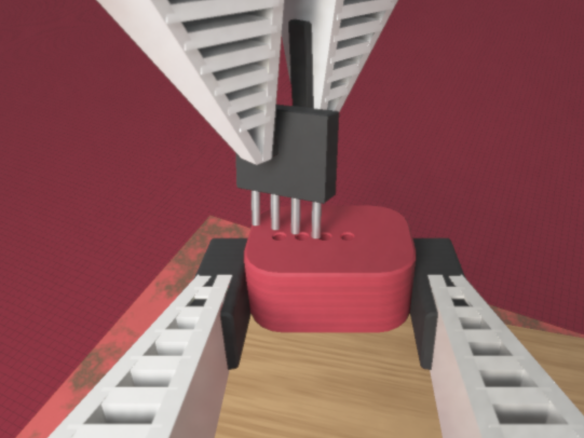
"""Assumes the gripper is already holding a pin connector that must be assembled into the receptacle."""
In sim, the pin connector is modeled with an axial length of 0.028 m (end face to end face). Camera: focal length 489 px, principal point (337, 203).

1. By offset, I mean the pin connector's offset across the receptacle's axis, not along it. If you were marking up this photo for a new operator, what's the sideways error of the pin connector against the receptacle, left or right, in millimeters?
Left, 6 mm

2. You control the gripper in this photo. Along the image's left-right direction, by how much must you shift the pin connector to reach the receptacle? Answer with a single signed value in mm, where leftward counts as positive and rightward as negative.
-6 mm

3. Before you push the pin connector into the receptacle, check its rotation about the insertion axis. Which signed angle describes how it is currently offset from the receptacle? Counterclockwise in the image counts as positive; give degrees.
-23°

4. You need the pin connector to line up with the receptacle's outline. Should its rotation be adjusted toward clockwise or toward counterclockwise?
It should be adjusted toward counterclockwise.

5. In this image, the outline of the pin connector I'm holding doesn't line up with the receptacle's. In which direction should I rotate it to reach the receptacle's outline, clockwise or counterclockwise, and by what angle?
Counterclockwise, 23°.

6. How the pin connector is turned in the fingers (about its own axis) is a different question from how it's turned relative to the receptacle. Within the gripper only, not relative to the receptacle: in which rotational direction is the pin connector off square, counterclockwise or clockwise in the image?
Counterclockwise

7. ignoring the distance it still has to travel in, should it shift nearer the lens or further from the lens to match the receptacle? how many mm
nearer the lens, 2 mm

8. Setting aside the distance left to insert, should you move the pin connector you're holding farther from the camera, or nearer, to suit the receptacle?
Nearer

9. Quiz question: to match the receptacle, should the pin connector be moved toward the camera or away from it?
Toward it

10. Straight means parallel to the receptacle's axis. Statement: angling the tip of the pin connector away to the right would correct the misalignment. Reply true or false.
true

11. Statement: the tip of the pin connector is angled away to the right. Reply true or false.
false

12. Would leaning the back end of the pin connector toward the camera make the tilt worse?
No
